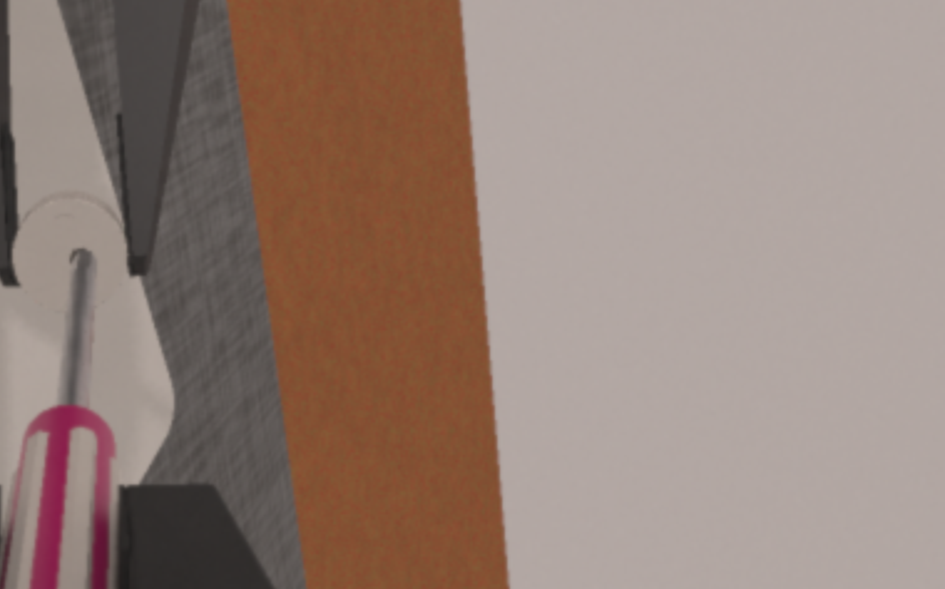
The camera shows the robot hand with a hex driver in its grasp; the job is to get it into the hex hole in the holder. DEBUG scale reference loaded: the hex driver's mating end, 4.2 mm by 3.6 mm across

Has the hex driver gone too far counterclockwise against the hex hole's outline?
No

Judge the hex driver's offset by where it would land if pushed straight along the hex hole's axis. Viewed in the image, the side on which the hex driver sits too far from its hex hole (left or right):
Right

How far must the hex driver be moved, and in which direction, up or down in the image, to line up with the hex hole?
3 mm down

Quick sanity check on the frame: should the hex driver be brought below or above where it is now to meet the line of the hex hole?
Below

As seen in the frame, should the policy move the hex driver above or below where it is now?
Below

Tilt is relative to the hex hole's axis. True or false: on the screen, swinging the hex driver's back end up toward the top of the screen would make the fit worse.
False

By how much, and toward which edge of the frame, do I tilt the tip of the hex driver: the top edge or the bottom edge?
8.0° toward the bottom edge
